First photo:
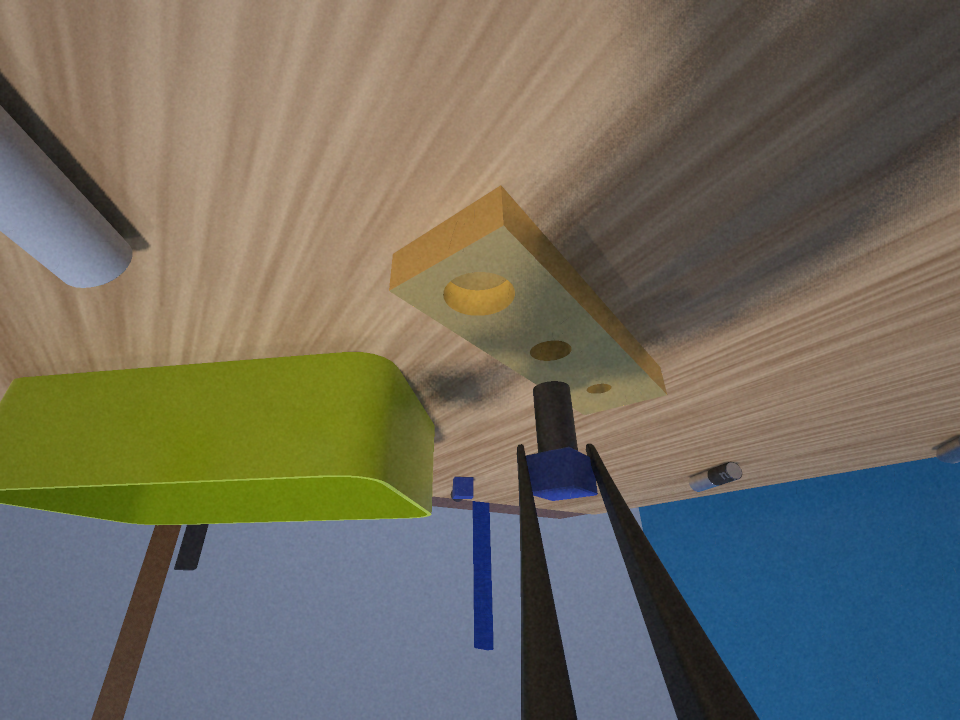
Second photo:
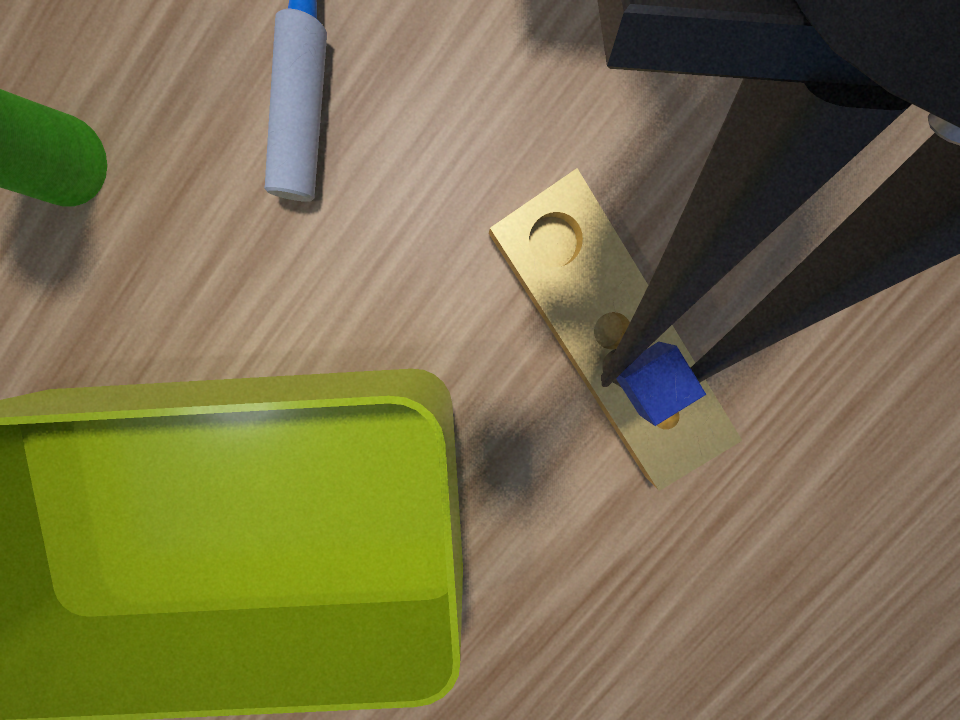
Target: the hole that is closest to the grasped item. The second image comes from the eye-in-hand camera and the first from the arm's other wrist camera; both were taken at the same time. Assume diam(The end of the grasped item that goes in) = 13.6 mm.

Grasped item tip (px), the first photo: (551, 388)
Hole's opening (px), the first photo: (550, 351)
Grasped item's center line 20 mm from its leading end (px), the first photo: (556, 441)
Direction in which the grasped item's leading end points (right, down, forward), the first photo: [0.00, -0.88, 0.48]
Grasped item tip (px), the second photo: (620, 365)
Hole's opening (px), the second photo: (612, 330)
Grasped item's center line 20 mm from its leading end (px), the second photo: (641, 375)
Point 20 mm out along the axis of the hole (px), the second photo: (631, 335)
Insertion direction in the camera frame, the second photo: [0.01, -0.13, 0.99]
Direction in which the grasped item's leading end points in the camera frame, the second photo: [0.01, -0.13, 0.99]
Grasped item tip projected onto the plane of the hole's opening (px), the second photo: (612, 362)
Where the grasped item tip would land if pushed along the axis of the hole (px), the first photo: (548, 367)
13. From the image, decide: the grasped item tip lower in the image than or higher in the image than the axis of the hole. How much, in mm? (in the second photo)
Lower, 11.8 mm
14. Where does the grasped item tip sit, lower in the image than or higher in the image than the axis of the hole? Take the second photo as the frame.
Lower
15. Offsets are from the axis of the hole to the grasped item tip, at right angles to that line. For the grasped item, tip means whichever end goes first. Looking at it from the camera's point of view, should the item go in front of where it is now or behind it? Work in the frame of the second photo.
front
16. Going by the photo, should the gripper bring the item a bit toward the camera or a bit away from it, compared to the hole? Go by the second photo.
A bit toward the camera, 4.4 mm.
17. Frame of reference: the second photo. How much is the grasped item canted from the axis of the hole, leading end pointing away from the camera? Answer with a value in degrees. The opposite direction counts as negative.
0
